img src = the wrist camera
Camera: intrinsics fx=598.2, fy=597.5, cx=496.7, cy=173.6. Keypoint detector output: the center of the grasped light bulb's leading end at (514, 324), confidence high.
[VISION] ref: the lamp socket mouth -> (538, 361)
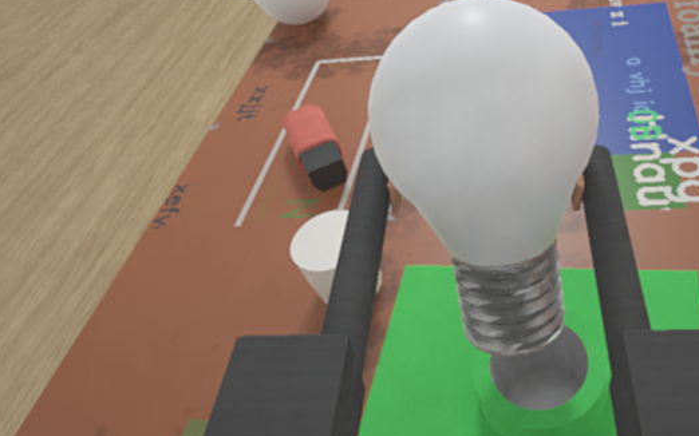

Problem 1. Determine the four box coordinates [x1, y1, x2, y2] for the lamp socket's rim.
[489, 318, 588, 410]
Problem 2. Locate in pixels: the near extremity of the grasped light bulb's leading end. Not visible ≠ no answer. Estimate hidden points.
(520, 356)
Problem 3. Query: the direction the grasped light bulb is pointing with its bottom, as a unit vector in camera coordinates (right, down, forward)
[0.13, 0.91, 0.40]
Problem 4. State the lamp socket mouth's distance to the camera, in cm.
16.9 cm
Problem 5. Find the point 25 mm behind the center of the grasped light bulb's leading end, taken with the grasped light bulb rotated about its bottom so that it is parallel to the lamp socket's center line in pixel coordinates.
(502, 264)
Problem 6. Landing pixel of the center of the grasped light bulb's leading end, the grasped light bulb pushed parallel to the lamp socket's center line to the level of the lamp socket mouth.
(521, 357)
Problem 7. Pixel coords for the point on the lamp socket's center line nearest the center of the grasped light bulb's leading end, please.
(533, 328)
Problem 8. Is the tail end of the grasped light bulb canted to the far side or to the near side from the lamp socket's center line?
Far side
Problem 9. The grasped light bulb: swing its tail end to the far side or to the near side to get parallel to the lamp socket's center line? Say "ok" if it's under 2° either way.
Near side
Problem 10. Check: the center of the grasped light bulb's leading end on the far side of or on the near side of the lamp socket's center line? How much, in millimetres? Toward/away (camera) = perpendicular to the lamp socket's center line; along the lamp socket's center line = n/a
Far side, 2.0 mm
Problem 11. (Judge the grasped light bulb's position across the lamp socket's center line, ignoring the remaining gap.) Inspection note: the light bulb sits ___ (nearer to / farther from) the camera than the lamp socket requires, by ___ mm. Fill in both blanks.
Farther from, 2.0 mm
